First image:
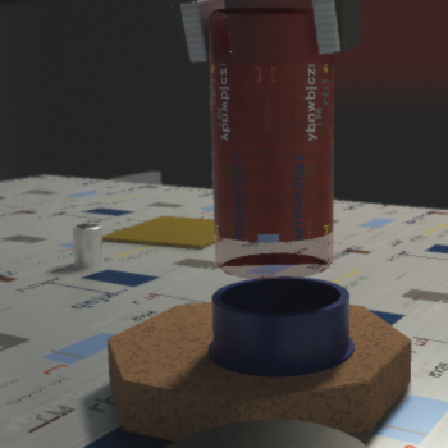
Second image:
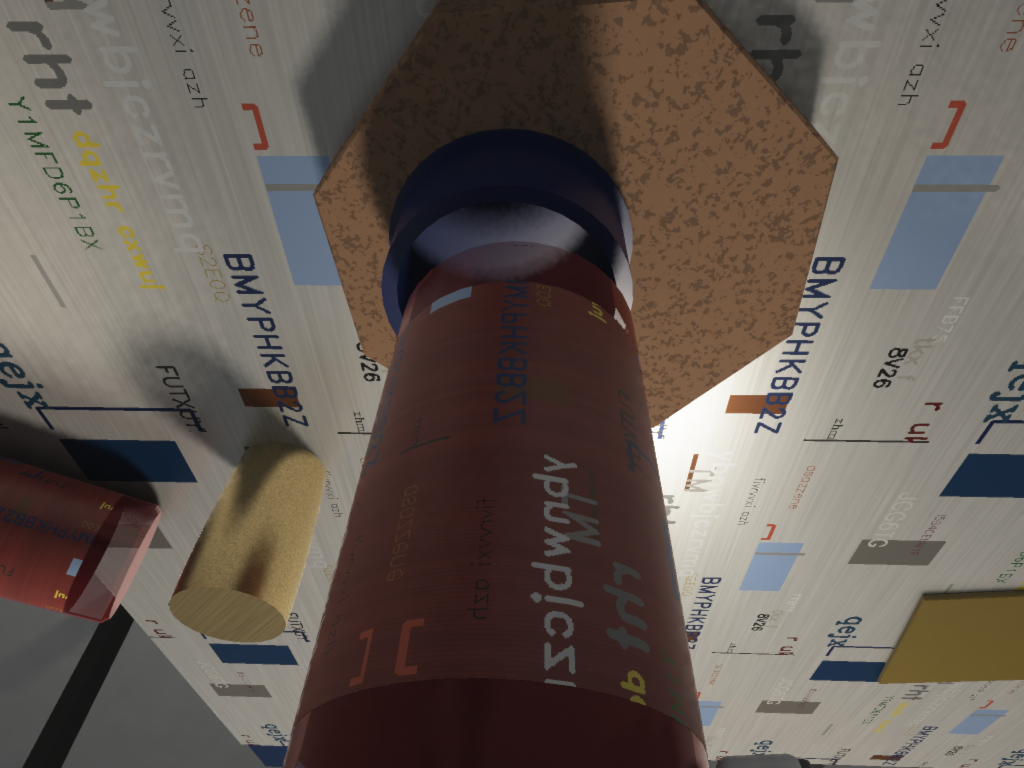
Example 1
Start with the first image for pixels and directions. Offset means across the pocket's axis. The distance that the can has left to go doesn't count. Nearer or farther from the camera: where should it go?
nearer

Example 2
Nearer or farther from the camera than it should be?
farther

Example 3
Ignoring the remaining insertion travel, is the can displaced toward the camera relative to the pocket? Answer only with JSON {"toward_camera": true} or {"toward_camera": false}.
{"toward_camera": false}

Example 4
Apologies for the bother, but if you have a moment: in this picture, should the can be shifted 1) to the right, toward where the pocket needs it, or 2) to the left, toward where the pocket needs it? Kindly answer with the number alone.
1
